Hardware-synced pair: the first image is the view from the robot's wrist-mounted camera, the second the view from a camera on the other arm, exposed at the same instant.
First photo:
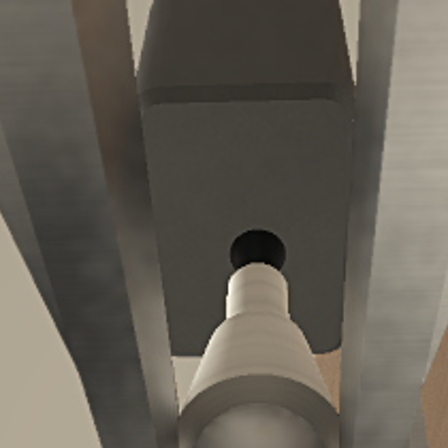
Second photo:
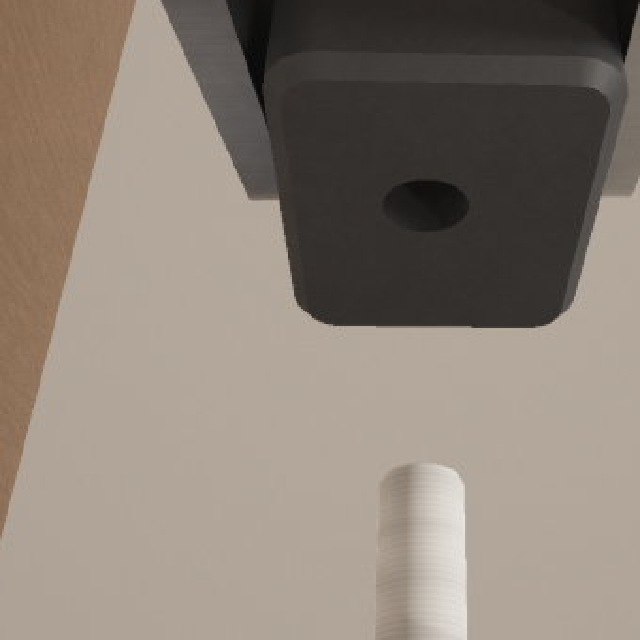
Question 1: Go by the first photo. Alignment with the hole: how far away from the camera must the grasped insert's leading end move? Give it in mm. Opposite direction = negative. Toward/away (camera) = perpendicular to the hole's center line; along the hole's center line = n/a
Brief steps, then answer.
The first photo: tip at [257, 286], hole at [257, 255]
The second photo: tip at [421, 478], hole at [425, 206]
Let g be the gap along the axis, d the offset away from the first photo's camera, and s the offset to the right in the first photo
s ≈ 0.0 mm
In the first photo it looks 3.6 mm out along the axis: 0.48 g + 0.88 d = 3.6
In the second photo it looks 22.1 mm out along the axis: 0.8 g - 0.6 d - 0.02 s = 22.1
Solving: g = 21.8 mm, d = -7.8 mm
Answer: 7.8

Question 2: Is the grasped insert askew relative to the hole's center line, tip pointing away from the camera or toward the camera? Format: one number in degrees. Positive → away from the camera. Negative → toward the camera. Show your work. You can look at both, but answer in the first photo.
If it were straight, the grasped insert would be seen about 30° from end-on
It's seen about 30° from end-on
Its back end leans 30 - 30 = 0°
Answer: 0
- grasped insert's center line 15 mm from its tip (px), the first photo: [258, 359]
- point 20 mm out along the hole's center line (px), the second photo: [425, 415]
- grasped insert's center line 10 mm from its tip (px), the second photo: [420, 607]
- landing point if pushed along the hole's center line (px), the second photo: [422, 256]
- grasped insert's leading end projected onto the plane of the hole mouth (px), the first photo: [257, 200]

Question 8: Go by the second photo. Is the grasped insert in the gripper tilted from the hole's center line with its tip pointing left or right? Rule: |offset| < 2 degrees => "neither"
neither

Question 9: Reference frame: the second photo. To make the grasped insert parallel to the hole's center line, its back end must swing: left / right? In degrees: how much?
0 degrees
